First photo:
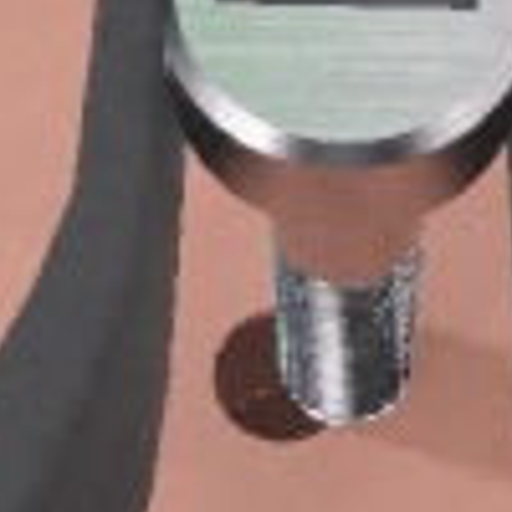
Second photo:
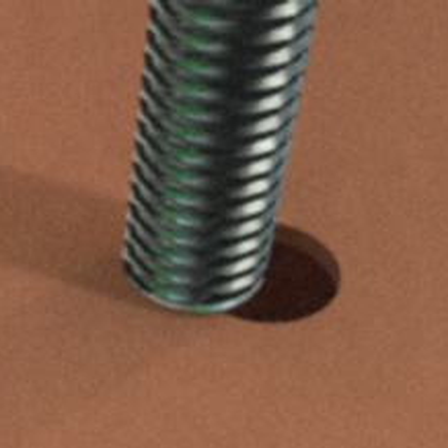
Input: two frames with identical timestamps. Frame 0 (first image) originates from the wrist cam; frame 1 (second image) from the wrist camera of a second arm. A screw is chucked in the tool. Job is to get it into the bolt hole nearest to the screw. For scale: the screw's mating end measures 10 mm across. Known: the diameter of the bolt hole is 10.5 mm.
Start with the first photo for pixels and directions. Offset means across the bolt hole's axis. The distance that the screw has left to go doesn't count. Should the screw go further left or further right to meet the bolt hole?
left

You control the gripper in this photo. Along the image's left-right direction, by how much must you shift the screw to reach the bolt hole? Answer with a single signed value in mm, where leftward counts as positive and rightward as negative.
+4.8 mm

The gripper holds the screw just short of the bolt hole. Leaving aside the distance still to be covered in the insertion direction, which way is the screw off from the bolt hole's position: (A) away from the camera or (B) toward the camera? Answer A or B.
A

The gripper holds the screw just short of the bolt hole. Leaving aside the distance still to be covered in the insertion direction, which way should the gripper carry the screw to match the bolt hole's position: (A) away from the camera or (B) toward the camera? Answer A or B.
B
